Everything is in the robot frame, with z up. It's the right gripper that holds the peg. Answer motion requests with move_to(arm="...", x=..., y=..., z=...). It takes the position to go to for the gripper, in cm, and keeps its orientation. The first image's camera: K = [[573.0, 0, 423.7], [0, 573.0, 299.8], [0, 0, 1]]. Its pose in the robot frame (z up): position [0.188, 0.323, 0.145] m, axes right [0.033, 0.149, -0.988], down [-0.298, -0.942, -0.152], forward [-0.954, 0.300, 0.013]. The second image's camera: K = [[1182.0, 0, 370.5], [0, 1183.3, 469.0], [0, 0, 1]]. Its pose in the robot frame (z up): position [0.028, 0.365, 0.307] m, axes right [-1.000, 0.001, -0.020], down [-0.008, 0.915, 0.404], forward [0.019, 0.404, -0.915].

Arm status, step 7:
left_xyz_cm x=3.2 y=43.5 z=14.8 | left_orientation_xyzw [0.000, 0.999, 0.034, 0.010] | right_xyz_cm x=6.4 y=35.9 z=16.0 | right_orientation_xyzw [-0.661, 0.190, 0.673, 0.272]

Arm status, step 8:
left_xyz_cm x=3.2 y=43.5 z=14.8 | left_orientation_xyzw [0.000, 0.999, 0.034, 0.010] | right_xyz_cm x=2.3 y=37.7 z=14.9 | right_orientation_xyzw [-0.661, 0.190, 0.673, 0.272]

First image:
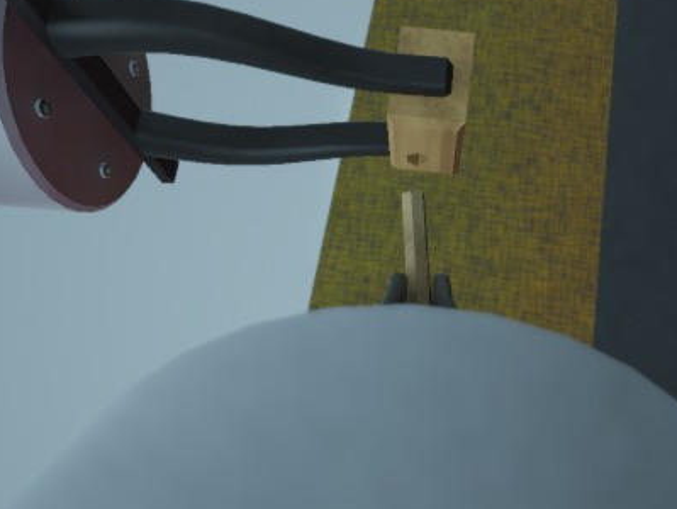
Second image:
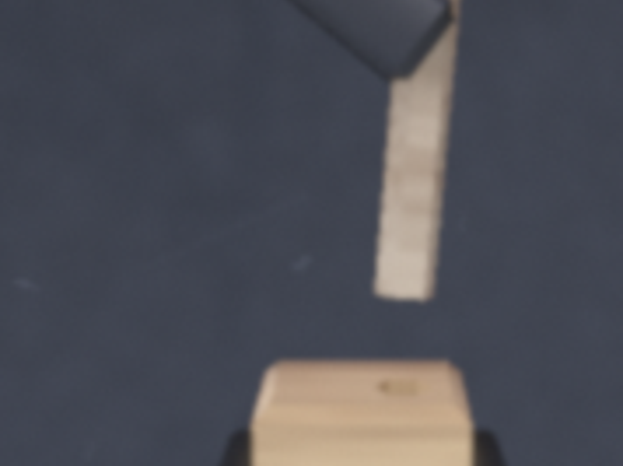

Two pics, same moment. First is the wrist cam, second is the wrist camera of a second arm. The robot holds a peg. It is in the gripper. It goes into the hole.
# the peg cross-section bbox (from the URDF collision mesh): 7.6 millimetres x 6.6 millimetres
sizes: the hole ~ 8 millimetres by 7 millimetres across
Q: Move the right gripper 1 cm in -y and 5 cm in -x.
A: move_to(arm="right", x=-2.7, y=36.7, z=14.9)
